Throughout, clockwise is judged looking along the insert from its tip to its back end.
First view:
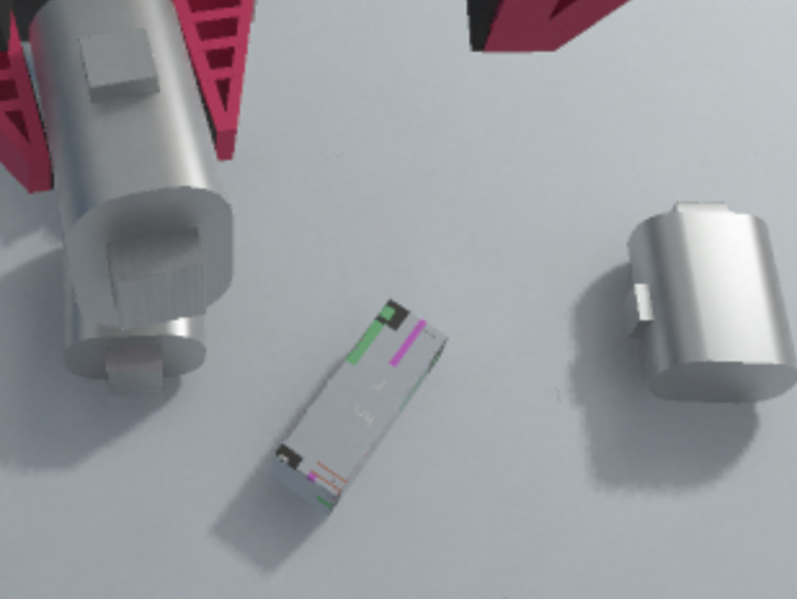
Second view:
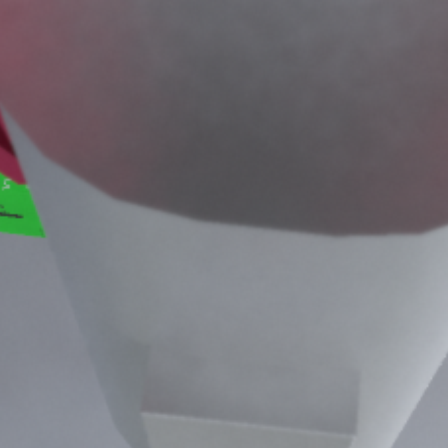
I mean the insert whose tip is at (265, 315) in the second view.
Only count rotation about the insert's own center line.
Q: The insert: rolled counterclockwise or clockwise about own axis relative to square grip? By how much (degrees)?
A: 5 degrees counterclockwise
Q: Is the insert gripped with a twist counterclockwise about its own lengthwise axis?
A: yes
